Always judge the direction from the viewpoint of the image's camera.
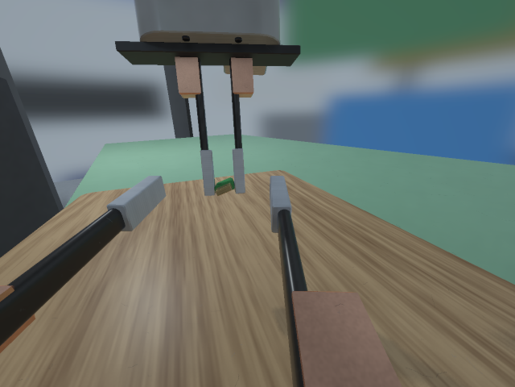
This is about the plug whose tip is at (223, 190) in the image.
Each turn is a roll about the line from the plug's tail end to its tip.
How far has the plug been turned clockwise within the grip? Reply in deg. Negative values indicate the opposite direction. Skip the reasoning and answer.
-20
